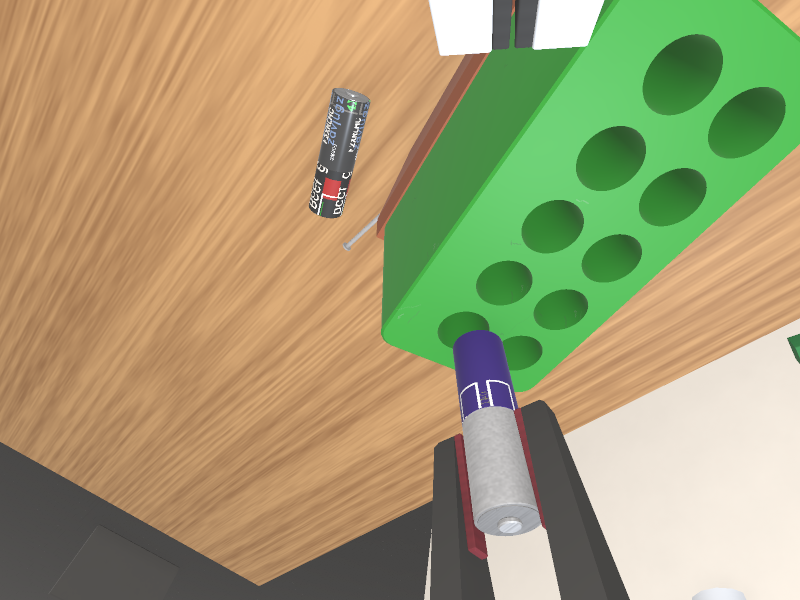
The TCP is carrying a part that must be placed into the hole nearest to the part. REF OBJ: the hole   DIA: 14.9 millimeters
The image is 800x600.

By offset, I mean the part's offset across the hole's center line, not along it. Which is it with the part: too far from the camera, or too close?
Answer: Too far from the camera, 4 mm.
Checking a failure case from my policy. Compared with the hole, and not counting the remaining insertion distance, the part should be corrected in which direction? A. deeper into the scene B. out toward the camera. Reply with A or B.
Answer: B
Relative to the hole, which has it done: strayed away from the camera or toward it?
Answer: away
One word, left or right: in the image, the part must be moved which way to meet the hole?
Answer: left
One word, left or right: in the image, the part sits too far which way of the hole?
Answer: right
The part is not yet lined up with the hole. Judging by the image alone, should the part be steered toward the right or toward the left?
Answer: Toward the left
